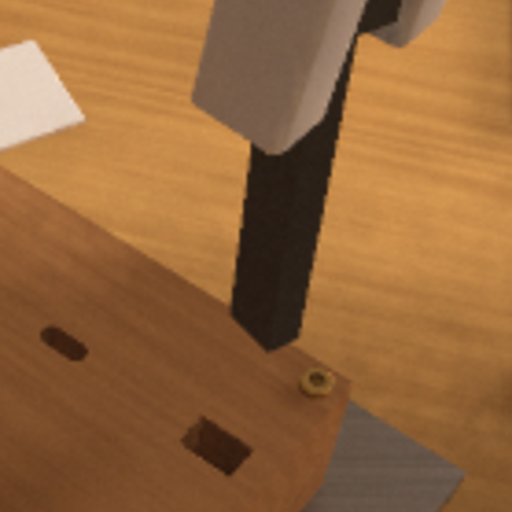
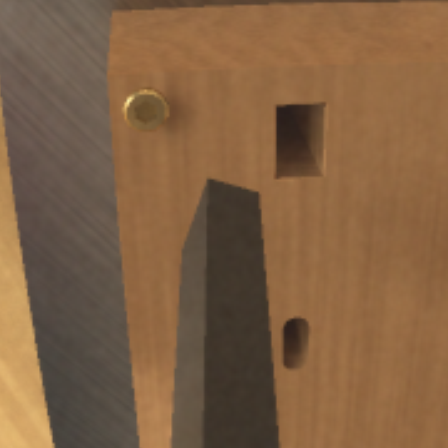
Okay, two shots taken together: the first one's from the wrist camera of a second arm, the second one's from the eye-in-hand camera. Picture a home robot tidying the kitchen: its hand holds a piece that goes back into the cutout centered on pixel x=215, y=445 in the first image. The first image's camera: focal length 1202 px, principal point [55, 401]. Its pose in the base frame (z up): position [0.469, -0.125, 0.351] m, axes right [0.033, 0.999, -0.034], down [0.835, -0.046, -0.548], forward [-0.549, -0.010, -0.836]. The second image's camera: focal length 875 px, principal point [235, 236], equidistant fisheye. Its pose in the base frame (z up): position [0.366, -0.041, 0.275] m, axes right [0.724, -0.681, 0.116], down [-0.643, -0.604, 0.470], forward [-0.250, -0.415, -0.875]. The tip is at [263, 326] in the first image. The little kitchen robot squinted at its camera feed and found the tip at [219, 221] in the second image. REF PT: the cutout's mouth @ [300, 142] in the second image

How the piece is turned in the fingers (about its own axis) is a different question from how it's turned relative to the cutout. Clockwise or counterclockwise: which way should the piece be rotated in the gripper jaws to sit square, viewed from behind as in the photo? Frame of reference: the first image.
Counterclockwise

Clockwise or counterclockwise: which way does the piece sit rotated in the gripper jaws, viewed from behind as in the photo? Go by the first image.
Clockwise

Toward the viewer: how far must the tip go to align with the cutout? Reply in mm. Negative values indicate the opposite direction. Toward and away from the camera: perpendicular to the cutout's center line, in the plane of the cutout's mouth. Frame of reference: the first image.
14.2

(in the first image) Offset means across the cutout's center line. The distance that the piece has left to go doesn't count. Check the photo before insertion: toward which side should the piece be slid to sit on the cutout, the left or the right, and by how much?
The left, 5.3 mm

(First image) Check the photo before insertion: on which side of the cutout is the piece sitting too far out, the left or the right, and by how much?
The right, 5.3 mm

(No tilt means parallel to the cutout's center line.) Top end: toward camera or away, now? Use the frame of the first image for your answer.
away

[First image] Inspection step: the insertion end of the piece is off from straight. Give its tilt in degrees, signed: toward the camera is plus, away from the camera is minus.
6.9°

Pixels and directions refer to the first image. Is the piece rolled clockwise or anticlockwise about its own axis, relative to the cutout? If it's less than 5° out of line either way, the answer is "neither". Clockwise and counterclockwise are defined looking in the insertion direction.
Clockwise

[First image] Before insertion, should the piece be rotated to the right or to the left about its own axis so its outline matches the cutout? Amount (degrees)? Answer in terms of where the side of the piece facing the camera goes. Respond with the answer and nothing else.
Right, 18.9°

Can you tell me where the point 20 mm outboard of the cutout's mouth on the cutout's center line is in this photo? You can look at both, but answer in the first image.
[223, 388]

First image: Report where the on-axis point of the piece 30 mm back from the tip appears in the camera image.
[283, 201]

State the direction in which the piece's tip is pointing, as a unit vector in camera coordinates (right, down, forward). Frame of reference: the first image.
[0.02, 0.64, 0.76]

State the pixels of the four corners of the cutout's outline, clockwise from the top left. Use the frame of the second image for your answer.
[276, 106], [325, 103], [323, 176], [275, 179]

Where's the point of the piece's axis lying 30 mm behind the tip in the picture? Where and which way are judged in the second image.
[220, 367]

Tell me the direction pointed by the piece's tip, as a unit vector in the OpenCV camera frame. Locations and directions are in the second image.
[-0.02, -0.53, 0.85]

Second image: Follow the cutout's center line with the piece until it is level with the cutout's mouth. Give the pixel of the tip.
[206, 159]

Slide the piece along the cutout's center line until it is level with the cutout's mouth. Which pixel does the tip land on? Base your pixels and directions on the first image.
[251, 390]
